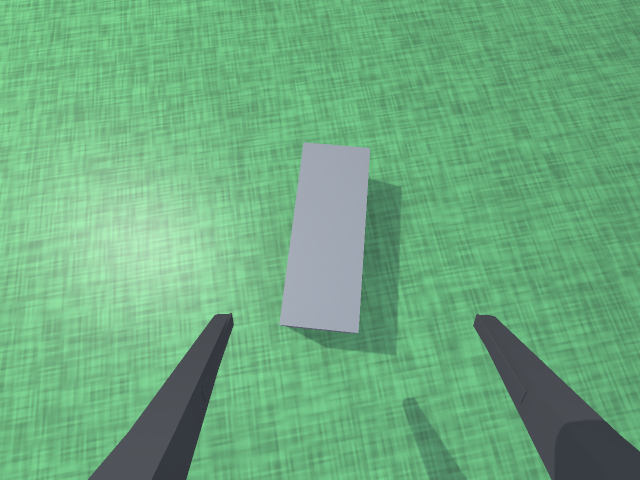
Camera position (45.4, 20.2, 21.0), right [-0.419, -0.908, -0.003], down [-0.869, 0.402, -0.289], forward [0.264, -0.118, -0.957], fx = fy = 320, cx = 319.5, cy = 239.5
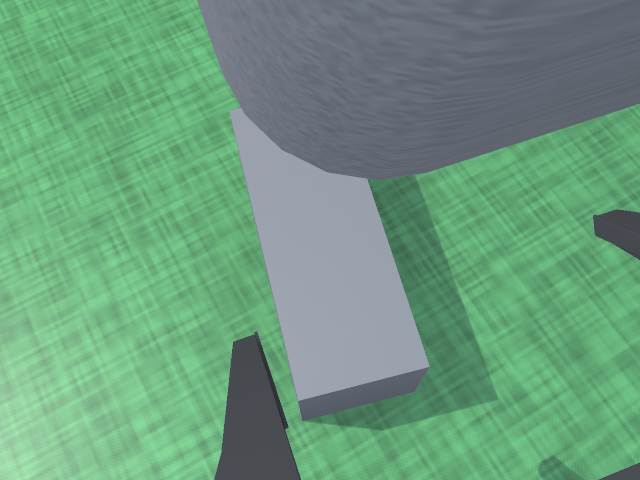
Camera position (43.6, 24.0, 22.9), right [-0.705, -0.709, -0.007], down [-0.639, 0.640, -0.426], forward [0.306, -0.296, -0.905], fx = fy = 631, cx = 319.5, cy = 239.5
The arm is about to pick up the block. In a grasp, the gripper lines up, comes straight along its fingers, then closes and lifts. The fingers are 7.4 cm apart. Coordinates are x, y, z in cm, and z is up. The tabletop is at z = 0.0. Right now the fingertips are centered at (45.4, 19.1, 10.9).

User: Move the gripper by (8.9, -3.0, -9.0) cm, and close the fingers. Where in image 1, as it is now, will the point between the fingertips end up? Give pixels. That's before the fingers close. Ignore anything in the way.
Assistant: (320, 180)

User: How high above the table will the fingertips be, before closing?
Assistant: 1.9 cm

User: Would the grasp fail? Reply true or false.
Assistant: false
